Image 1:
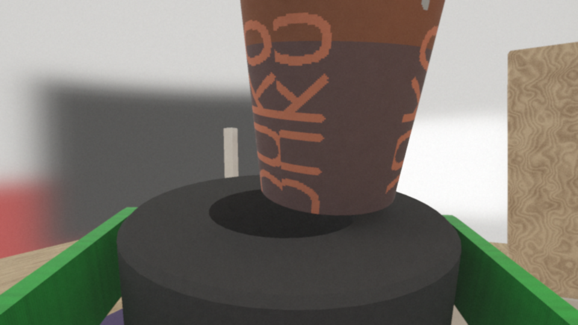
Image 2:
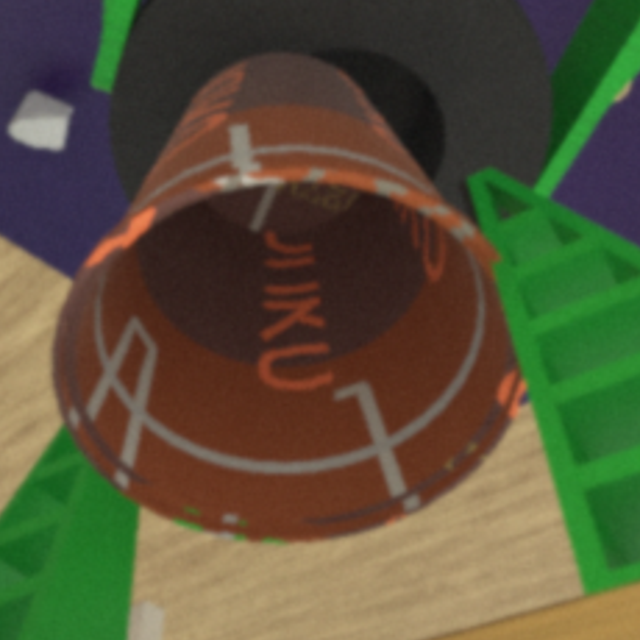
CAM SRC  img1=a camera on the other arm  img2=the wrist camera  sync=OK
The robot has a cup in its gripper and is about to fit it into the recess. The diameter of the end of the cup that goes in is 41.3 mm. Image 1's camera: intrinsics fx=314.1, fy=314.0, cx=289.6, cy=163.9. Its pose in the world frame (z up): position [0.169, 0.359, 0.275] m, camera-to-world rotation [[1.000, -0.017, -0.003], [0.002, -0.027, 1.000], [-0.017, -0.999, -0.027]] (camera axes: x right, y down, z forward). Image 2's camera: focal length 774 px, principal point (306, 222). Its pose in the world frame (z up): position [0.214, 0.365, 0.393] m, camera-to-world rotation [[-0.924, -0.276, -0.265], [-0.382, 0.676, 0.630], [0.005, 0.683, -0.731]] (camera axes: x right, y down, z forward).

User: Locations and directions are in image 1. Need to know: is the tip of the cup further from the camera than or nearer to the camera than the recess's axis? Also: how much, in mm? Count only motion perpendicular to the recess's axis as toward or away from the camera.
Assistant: 2.8 mm further
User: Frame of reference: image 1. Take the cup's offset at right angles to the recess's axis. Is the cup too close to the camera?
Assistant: No.
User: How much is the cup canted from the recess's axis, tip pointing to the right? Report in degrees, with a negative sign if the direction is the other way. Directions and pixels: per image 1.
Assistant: -1
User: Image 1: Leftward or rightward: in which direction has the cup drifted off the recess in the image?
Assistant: Rightward
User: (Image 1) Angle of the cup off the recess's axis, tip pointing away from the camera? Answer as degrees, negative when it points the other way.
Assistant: 4
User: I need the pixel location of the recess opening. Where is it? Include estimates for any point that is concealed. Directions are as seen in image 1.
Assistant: (283, 207)
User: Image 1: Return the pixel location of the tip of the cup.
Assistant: (326, 187)
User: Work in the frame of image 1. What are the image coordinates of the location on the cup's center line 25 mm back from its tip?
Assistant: (331, 108)
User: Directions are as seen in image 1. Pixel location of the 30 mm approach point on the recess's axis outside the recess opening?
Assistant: (285, 110)
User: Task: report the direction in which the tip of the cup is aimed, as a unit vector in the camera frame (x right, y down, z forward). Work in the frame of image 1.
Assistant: [-0.03, 0.96, 0.27]
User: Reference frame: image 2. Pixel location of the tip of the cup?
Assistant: (280, 149)
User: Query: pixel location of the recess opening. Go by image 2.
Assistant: (341, 148)
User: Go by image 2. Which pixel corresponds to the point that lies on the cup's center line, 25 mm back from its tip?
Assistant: (284, 205)
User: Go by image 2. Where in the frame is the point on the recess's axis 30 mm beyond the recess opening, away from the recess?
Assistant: (352, 224)
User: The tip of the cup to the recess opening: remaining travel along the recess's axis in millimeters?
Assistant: 6.2 mm
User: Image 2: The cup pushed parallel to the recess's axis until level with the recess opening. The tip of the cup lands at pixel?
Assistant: (280, 135)
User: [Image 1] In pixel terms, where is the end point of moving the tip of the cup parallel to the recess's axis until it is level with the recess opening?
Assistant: (325, 206)
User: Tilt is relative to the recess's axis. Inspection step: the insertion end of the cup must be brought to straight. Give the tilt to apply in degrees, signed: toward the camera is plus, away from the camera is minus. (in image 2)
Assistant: 4°
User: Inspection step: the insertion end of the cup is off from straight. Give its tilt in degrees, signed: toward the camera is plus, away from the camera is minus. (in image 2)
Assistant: -4°
